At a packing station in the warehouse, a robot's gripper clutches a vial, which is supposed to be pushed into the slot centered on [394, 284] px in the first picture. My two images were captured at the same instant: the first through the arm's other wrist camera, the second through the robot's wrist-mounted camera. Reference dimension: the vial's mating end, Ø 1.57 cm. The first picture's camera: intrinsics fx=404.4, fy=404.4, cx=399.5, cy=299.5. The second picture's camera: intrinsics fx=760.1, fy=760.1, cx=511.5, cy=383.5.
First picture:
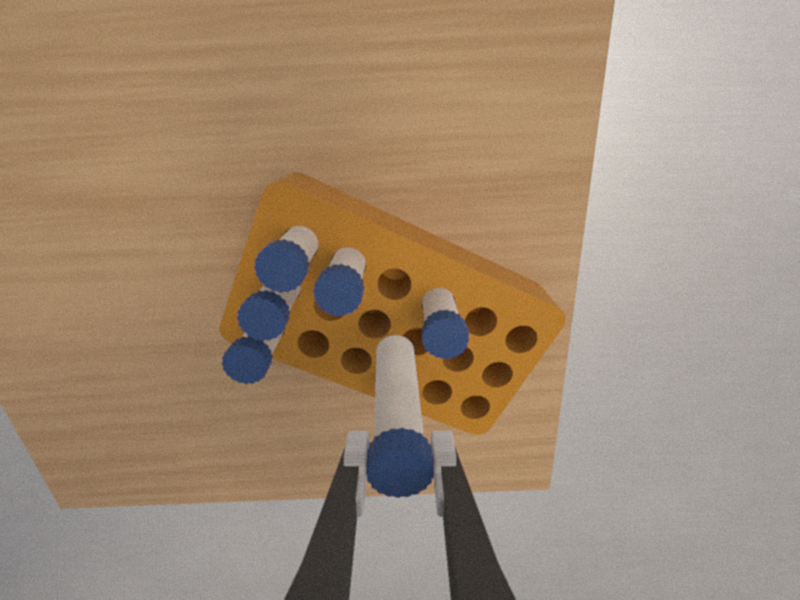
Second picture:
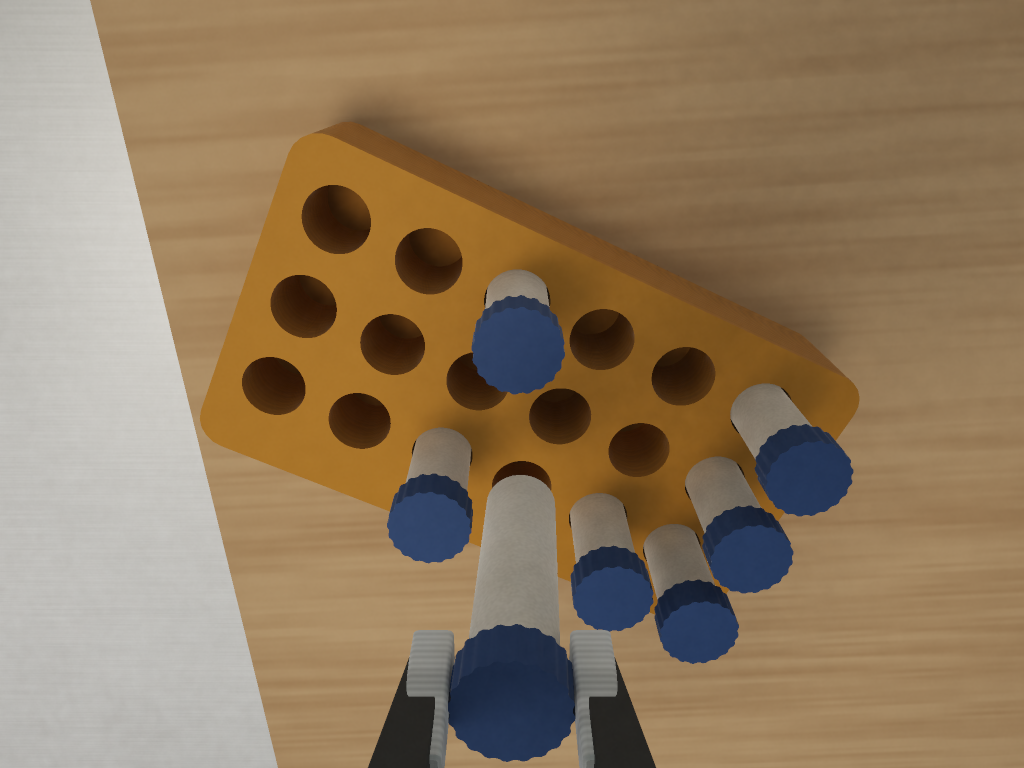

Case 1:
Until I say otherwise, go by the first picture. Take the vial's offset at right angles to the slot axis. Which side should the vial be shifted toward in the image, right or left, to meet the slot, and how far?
Left, 1.1 mm
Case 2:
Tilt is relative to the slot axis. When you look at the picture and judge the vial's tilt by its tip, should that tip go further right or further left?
The tip should go further right.
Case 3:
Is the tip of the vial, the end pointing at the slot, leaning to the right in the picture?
No
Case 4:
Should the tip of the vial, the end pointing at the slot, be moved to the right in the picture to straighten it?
Yes
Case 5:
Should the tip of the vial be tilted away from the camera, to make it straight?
Yes
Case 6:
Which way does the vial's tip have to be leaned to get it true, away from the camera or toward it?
Away
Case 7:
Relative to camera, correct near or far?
Near
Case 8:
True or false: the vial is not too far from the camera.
False
